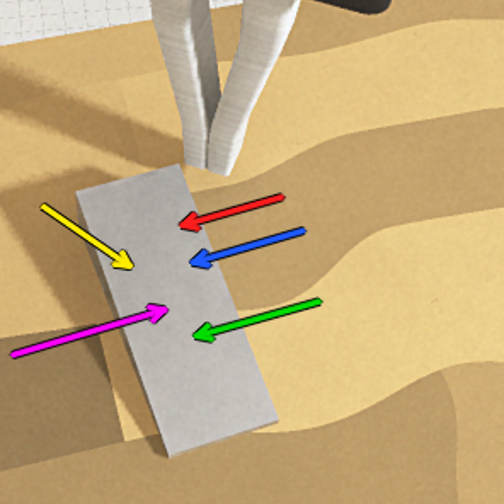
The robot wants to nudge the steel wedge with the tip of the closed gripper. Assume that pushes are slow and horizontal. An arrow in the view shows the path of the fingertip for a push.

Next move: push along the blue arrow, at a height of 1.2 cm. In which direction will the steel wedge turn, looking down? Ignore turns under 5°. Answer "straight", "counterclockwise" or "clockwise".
straight

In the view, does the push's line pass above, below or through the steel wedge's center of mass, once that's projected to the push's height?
Through it

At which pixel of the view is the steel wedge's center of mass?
[161, 280]
